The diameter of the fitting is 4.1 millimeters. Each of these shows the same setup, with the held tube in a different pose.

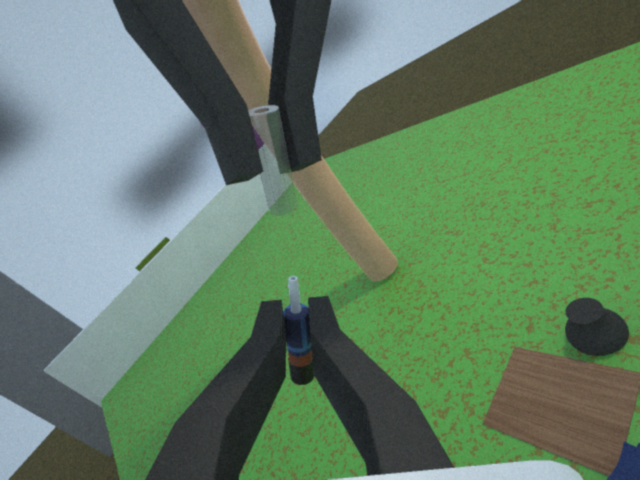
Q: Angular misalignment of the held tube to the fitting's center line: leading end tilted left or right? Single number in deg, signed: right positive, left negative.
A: 6
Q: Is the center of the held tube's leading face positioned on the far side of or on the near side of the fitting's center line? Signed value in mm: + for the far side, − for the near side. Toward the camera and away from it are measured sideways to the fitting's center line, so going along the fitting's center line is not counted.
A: 4.2
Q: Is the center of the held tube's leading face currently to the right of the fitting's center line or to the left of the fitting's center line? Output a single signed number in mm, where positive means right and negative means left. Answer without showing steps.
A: -0.9
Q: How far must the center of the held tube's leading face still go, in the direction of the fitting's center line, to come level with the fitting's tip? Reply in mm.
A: 25.4 mm

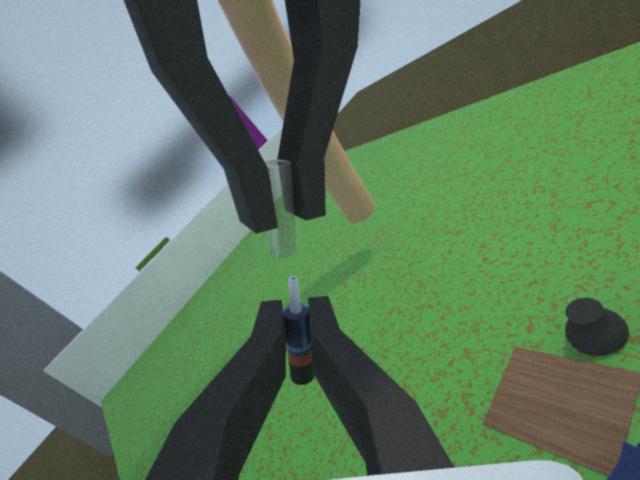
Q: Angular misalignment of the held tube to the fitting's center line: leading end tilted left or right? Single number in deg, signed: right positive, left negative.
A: -1
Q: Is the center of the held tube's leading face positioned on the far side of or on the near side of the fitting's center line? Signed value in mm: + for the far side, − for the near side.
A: 6.9
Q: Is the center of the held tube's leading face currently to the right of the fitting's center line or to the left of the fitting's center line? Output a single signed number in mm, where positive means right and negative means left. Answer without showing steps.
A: -2.6
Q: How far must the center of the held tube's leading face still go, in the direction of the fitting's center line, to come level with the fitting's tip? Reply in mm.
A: 7.4 mm

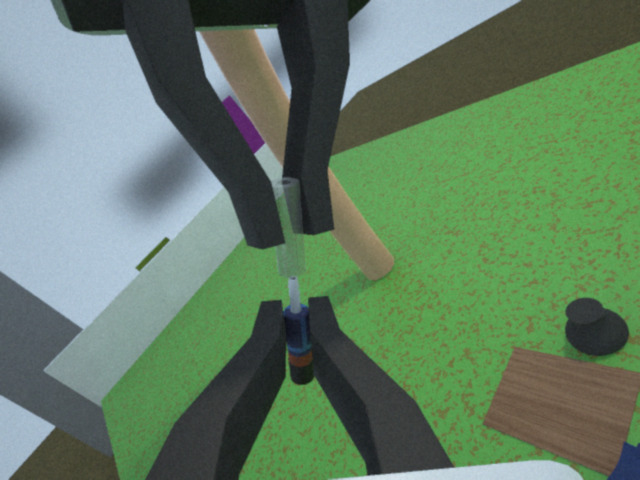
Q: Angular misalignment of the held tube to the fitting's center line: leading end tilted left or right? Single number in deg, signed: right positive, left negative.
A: 0
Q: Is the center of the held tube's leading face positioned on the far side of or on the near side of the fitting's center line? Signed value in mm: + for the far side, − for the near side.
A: 0.0
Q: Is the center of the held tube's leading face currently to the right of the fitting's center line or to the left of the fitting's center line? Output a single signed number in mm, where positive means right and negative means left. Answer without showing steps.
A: 0.0
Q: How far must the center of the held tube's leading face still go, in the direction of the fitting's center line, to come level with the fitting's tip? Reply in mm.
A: 3.2 mm

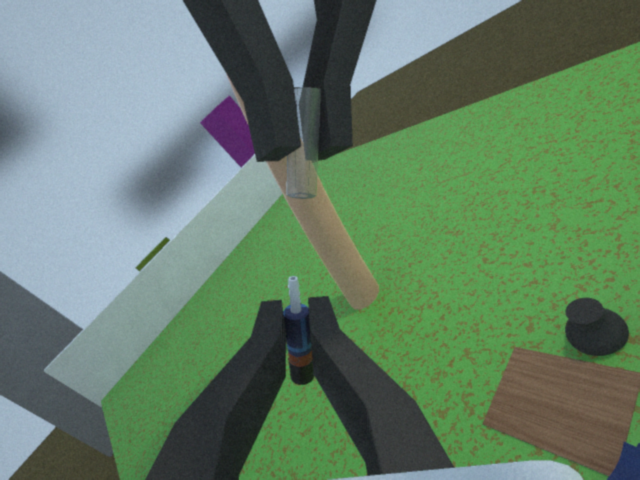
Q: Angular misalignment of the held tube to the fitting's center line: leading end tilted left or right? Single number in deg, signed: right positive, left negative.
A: -6
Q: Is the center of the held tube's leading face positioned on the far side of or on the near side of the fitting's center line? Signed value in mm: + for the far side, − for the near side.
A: 2.1
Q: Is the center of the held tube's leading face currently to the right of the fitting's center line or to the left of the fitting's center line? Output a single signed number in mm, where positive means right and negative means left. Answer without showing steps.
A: 5.3
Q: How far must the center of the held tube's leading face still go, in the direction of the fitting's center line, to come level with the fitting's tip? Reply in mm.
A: 30.1 mm

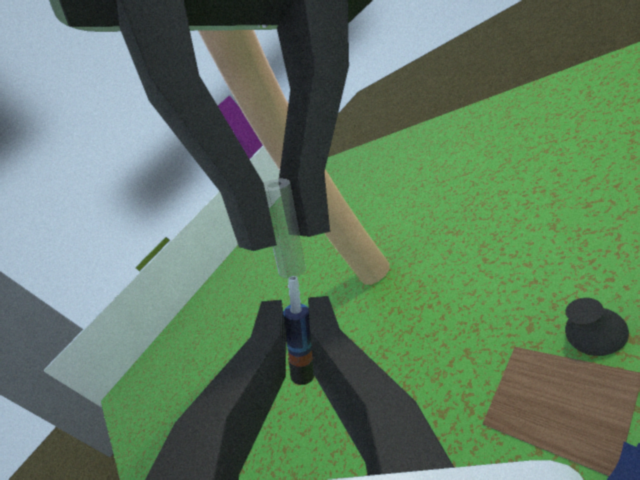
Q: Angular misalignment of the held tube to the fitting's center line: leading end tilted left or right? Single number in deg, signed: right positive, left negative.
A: 5
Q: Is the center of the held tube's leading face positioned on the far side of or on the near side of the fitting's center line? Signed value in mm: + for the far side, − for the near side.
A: -0.1
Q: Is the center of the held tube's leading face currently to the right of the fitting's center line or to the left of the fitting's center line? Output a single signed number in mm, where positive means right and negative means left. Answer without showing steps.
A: 0.1
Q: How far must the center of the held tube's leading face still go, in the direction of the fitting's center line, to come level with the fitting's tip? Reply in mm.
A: 3.3 mm

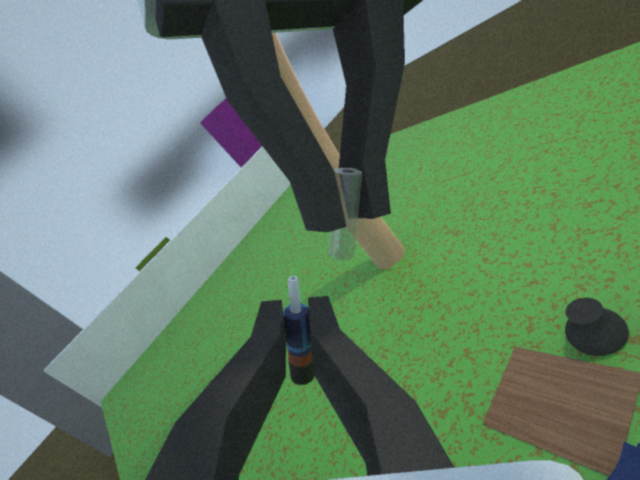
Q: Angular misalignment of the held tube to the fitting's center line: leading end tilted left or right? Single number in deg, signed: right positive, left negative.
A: -6
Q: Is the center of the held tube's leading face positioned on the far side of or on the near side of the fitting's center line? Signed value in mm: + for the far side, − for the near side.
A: 12.5
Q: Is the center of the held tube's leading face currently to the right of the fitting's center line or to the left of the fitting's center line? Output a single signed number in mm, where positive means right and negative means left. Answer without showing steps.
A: 18.4
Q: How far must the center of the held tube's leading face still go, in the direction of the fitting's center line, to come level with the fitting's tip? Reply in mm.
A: 1.4 mm

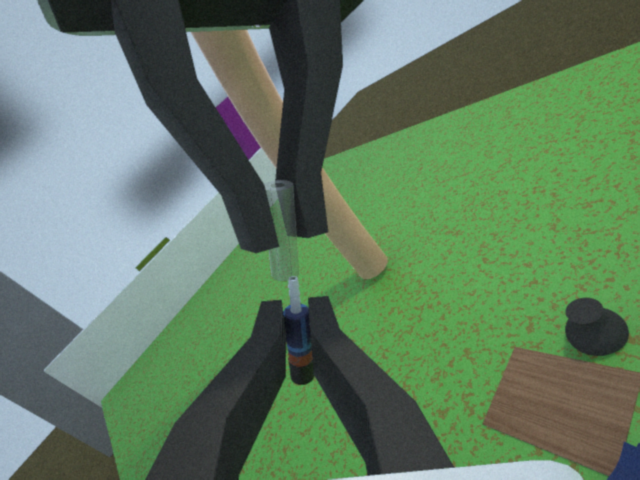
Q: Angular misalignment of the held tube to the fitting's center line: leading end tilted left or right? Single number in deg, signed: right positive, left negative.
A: -1
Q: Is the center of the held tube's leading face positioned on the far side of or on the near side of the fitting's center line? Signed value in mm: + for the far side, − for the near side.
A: -1.1
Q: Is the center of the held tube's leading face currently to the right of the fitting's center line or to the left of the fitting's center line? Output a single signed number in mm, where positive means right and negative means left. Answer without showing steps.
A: -2.5
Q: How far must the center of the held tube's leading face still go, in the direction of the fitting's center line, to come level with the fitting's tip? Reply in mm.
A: 2.8 mm

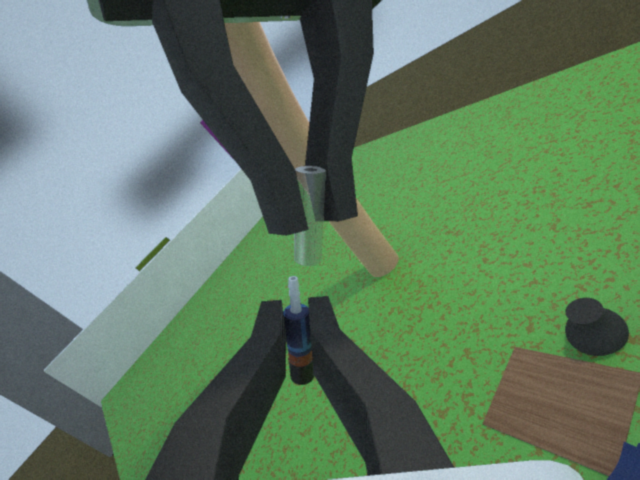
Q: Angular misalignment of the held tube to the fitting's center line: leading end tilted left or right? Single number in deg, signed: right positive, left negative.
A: -5
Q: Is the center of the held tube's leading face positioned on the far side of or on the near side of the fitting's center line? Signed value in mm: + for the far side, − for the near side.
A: 2.4
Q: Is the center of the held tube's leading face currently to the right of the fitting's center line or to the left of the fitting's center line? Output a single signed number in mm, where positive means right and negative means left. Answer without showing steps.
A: 5.9
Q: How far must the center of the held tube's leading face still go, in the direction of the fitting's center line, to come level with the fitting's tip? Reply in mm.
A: 5.6 mm
